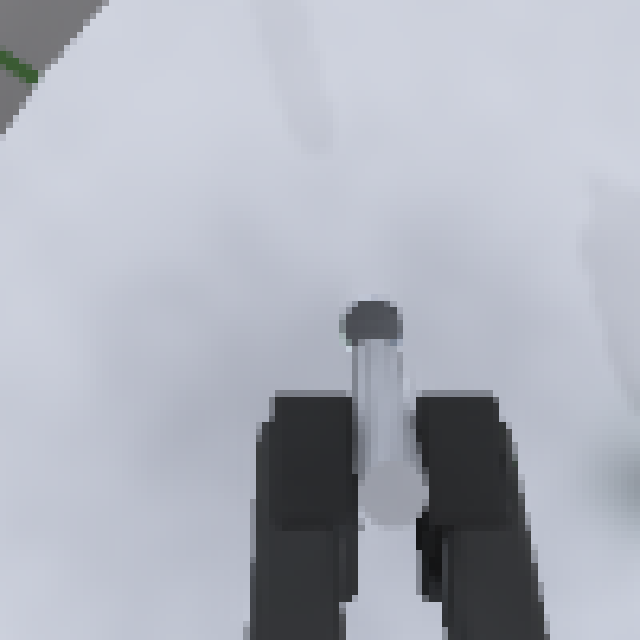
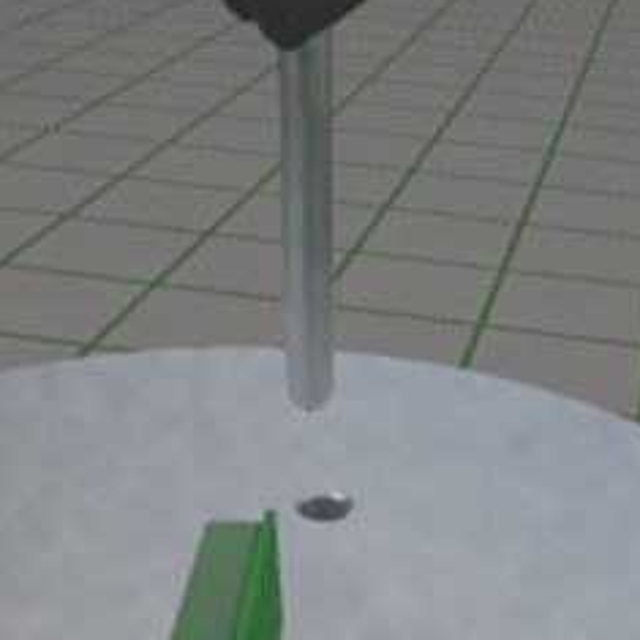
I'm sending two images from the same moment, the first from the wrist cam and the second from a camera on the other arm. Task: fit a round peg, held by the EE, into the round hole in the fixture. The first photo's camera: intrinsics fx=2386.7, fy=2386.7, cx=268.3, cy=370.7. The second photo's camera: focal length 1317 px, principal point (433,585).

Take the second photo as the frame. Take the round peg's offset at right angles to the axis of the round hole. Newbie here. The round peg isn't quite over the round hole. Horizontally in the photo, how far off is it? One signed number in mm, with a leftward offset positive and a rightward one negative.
+2 mm

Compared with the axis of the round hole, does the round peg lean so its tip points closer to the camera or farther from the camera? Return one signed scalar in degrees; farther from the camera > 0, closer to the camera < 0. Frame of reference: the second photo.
-1

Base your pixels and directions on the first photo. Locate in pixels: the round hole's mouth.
(371,328)

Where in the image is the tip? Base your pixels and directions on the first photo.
(375,359)

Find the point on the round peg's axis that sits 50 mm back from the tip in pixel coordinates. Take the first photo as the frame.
(388,461)

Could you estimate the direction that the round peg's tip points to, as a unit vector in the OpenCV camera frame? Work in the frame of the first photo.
[0.03, -0.14, 0.99]

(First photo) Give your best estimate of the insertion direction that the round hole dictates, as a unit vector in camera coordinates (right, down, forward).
[0.01, -0.13, 0.99]

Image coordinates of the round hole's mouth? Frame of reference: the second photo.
(324,506)

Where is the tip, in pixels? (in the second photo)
(310,408)

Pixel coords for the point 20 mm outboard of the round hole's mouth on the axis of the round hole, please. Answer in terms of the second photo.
(328,315)

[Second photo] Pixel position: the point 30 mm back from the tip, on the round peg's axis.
(305,75)

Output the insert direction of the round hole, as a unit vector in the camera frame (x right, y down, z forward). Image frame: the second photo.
[-0.06, 0.84, 0.54]

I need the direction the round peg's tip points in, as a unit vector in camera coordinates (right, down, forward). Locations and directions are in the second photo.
[-0.04, 0.84, 0.54]

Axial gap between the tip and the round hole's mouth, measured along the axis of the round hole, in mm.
11 mm

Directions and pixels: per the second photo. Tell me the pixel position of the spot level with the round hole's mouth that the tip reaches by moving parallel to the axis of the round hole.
(308,508)

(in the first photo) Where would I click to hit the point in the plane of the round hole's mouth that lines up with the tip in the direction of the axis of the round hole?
(371,345)

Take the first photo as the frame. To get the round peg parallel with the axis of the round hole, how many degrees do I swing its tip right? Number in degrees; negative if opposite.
-1

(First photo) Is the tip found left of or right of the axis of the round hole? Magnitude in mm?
0 mm

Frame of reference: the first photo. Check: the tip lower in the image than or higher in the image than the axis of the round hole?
lower
